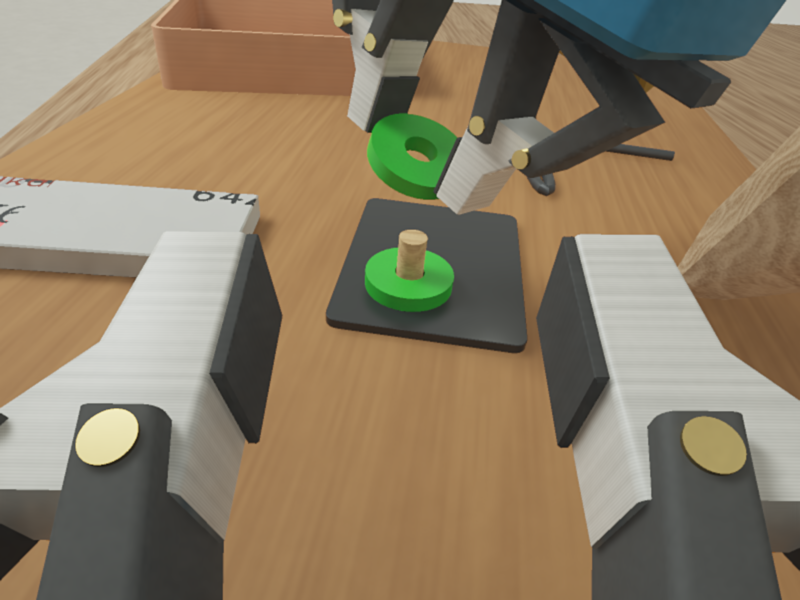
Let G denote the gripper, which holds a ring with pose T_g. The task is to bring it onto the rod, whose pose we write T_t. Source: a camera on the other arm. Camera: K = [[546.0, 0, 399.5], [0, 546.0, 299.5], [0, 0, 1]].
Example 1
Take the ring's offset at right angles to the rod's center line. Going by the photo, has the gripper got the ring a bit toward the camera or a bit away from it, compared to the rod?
A bit away from the camera, 2 mm.

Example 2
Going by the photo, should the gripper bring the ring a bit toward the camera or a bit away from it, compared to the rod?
A bit toward the camera, 2 mm.

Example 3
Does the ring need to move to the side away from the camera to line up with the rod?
No

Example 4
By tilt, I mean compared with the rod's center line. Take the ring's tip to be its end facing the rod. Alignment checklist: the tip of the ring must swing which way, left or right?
right

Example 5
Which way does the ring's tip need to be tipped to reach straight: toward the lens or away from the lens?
Toward the lens, by 17°.

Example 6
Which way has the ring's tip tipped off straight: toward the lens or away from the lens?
Away from the lens, by 17°.

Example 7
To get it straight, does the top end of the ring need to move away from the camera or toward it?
Away

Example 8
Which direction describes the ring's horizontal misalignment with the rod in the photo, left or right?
Left

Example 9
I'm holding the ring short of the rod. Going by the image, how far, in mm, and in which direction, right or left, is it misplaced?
2 mm, left

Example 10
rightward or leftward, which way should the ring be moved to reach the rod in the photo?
rightward
